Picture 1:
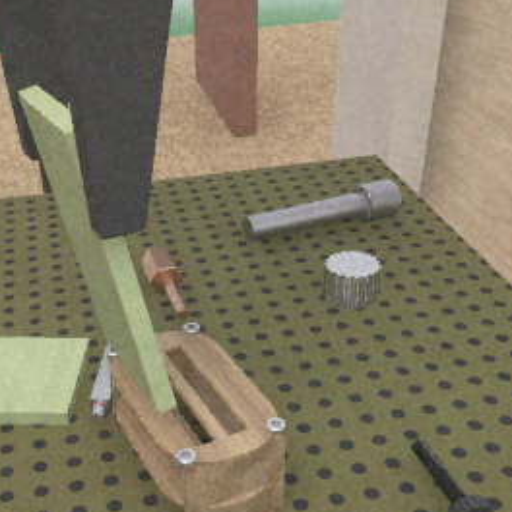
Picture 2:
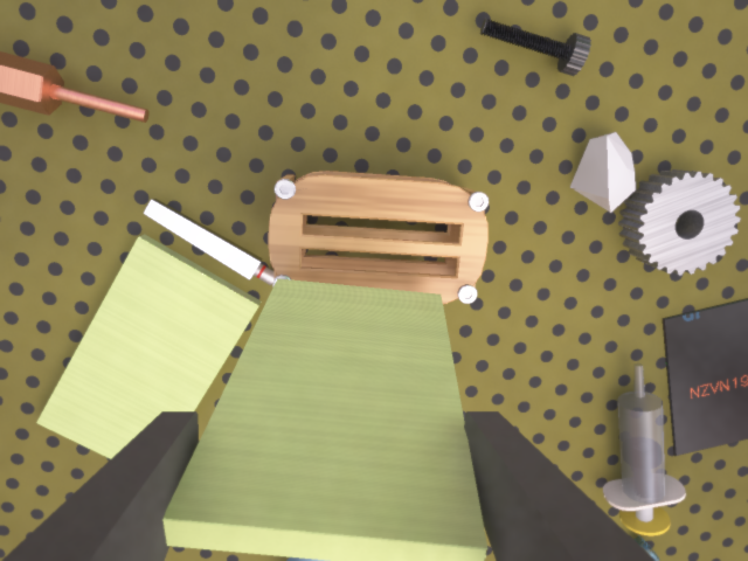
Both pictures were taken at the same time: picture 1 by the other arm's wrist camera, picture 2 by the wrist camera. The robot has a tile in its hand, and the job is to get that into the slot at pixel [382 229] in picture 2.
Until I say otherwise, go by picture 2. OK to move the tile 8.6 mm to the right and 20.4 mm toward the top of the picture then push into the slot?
No. Swing the tile's rear end 5 degrees to the right and 10 degrees toward the top of the picture, pivoting on its tip. Then make that move, and push it straight in.
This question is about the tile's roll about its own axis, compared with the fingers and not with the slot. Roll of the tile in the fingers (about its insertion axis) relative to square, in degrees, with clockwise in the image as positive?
2°
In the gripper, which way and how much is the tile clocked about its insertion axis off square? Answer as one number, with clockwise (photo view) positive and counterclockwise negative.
2°
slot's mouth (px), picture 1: (201, 385)
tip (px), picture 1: (138, 369)
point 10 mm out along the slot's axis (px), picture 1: (201, 363)
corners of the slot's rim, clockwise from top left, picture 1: (162, 349), (178, 344), (247, 427), (229, 434)
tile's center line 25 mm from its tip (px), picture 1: (119, 312)
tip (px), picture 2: (358, 294)
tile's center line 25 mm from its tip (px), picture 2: (353, 332)
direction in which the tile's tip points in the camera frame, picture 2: [0.03, -0.42, 0.91]
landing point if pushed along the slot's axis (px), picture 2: (357, 286)
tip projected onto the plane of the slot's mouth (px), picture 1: (140, 391)
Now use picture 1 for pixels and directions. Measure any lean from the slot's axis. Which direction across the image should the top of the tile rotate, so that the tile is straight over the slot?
Right
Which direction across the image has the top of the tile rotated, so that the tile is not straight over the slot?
Left
